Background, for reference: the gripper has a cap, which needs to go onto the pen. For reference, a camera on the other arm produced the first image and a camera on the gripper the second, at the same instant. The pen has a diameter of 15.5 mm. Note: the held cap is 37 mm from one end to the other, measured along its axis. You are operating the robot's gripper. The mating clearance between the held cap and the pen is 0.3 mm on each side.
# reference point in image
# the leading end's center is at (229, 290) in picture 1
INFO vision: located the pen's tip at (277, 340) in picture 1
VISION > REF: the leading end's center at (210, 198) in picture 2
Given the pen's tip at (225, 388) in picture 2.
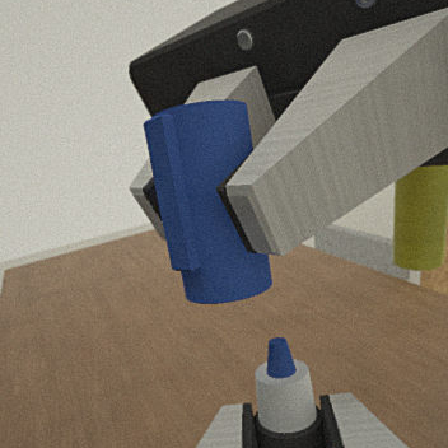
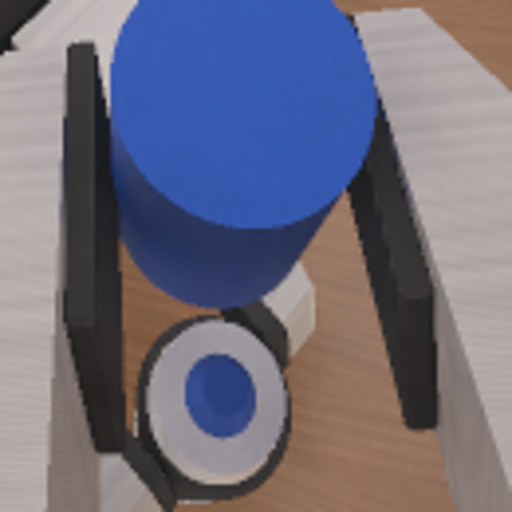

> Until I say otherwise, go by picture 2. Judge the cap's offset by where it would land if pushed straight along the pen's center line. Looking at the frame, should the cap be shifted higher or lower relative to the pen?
Lower
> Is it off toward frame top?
Yes
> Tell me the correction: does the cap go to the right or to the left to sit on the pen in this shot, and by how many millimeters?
To the right, 1 millimeter
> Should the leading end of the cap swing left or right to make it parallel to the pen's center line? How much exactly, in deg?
0°
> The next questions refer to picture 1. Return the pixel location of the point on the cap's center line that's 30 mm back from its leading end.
(205, 147)
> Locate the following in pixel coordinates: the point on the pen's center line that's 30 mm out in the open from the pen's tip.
(261, 224)
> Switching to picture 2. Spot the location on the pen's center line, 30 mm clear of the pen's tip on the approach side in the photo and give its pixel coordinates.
(249, 357)
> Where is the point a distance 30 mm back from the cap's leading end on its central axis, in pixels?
(234, 109)
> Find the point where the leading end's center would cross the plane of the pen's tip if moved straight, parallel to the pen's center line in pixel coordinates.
(201, 233)
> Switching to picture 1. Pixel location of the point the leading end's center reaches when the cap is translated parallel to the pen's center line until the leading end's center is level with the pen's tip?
(241, 365)
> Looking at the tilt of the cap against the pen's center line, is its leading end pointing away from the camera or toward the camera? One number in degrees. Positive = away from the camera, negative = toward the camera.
0
